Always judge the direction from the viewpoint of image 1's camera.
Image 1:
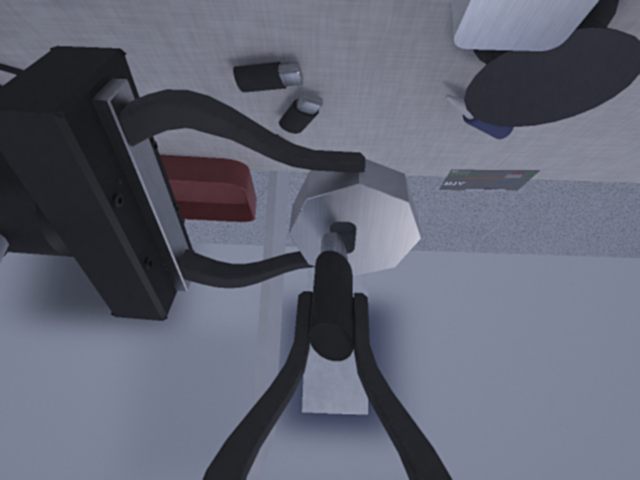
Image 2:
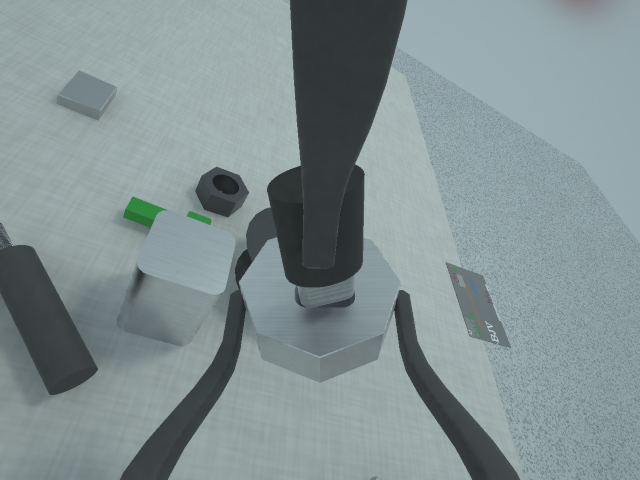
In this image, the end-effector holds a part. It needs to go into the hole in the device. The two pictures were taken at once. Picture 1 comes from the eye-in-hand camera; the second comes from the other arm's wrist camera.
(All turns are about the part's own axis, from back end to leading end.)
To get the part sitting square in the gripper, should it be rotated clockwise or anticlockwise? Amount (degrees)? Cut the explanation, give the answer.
13° clockwise
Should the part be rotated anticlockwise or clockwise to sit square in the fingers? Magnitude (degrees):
13° clockwise
